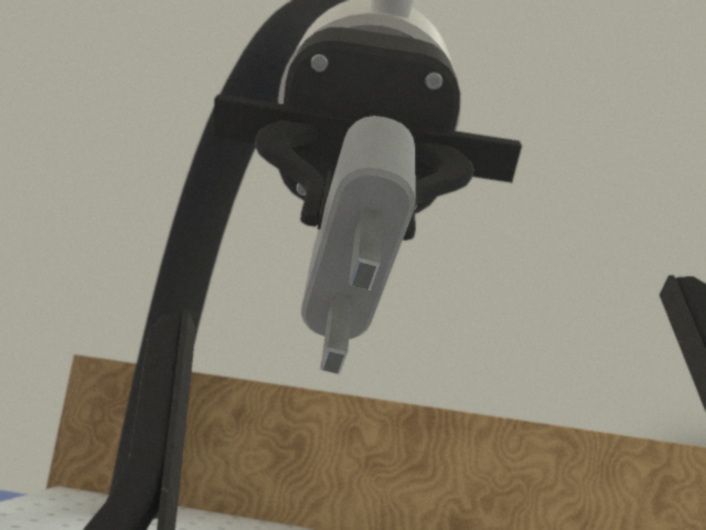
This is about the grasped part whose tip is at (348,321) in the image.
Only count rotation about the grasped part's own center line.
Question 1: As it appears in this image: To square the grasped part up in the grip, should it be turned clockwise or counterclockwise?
Counterclockwise
